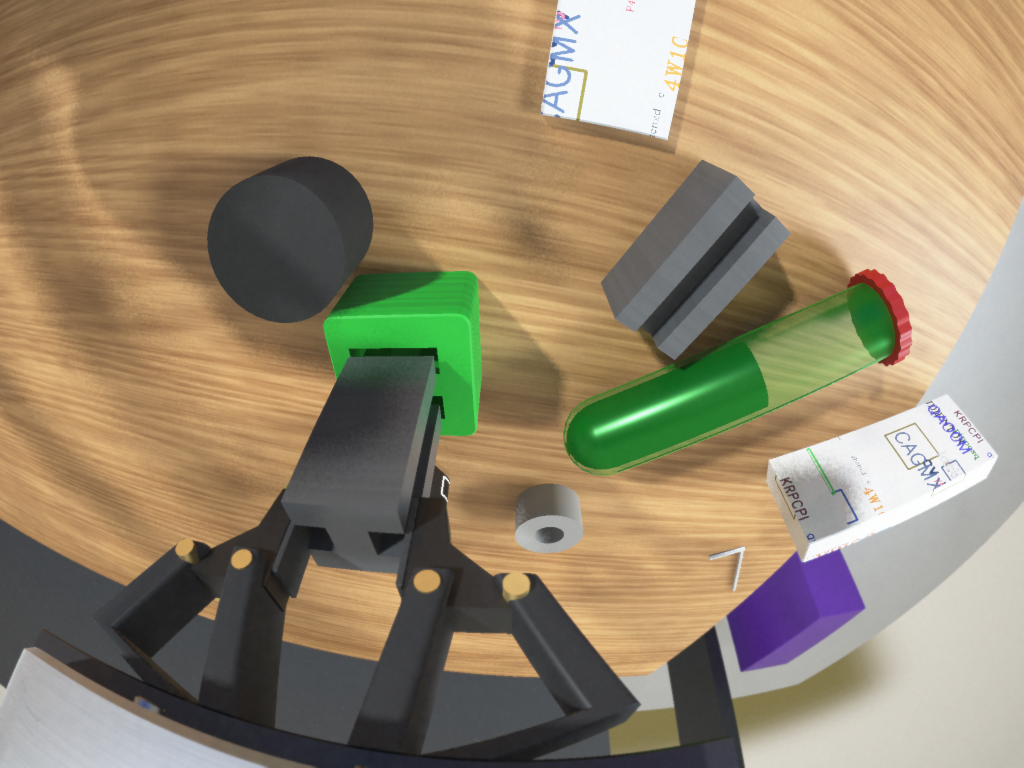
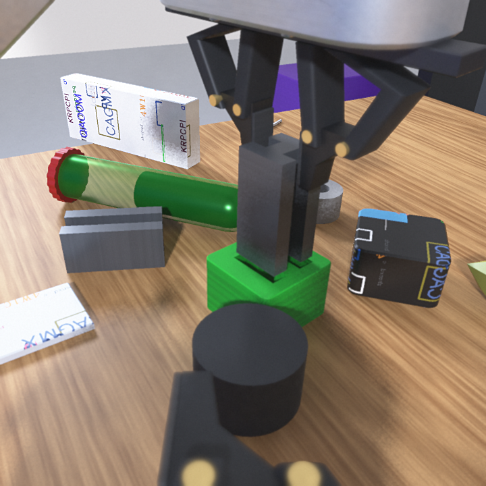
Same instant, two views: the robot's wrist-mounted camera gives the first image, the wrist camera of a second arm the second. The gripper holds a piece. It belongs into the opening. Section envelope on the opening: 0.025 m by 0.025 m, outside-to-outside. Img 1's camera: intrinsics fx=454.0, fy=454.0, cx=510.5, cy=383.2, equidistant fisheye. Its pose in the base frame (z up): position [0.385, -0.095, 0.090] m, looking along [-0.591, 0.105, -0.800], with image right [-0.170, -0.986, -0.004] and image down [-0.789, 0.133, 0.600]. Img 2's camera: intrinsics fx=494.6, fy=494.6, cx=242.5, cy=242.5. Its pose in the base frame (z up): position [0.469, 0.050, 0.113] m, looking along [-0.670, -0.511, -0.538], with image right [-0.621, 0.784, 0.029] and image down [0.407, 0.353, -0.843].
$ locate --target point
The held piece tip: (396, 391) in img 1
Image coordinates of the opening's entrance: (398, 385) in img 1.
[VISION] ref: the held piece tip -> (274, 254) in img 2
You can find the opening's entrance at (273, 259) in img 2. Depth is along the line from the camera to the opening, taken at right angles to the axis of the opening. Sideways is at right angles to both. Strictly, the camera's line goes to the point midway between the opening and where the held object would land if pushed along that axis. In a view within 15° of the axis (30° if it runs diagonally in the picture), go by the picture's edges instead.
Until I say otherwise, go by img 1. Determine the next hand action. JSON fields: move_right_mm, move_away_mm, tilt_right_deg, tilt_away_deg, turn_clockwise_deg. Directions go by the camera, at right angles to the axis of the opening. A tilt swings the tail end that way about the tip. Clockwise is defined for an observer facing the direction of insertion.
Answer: {"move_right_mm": -0.2, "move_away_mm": -0.4, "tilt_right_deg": 0, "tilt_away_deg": 0, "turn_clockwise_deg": 0}
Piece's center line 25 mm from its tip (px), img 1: (376, 455)
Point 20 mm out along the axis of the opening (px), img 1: (382, 433)
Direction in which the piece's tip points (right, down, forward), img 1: [0.00, -0.60, 0.80]
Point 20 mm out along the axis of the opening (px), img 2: (276, 220)
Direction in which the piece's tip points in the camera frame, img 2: [-0.03, 0.84, 0.54]
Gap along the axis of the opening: 2.6 mm
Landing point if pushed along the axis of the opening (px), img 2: (273, 259)
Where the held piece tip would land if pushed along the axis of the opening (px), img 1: (398, 386)
